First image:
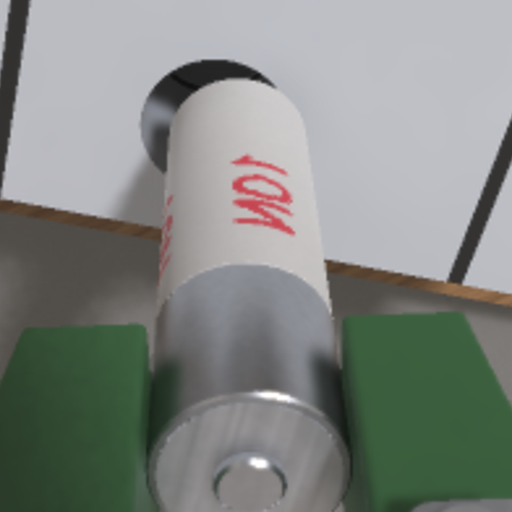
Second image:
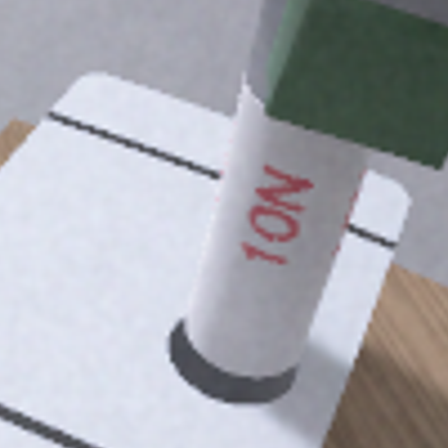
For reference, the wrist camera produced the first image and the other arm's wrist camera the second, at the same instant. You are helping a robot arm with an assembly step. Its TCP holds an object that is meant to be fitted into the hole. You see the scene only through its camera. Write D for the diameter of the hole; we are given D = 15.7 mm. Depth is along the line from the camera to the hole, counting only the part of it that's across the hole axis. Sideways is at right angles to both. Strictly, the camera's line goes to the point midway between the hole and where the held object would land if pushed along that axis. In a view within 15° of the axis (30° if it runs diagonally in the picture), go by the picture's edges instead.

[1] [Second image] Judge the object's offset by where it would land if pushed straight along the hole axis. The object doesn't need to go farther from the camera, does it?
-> No, it doesn't.
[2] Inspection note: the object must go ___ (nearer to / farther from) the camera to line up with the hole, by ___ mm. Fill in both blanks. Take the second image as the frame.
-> Nearer to, 2.4 mm
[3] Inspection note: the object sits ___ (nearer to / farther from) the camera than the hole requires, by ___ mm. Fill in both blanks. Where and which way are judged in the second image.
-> Farther from, 2.4 mm
